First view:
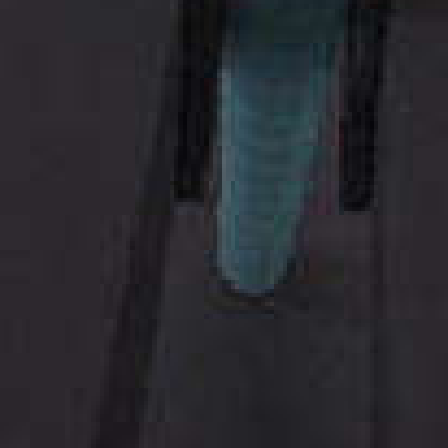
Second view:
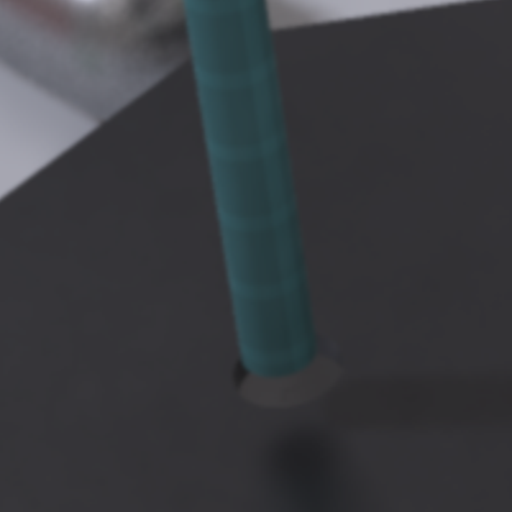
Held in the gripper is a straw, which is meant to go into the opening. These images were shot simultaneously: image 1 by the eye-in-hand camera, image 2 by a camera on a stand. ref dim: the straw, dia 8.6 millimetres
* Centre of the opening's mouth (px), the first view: (256, 218)
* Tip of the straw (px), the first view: (253, 258)
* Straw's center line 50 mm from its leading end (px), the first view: (262, 184)
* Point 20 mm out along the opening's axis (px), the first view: (255, 194)
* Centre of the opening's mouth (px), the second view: (288, 368)
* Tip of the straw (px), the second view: (279, 352)
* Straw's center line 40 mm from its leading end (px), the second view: (235, 67)
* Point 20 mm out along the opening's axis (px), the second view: (263, 238)
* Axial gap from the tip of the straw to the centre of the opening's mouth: 8.0 mm
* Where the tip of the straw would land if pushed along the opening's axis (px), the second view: (289, 404)
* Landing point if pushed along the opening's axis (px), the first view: (253, 265)
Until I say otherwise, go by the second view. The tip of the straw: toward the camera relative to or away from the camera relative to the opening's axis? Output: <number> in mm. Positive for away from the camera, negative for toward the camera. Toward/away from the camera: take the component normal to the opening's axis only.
-6.1
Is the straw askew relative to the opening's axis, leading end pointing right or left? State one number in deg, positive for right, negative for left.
-2
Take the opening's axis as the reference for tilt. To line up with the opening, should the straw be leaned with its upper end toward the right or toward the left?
Its upper end should be leaned toward the left.
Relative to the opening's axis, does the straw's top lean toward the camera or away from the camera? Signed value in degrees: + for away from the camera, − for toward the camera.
1
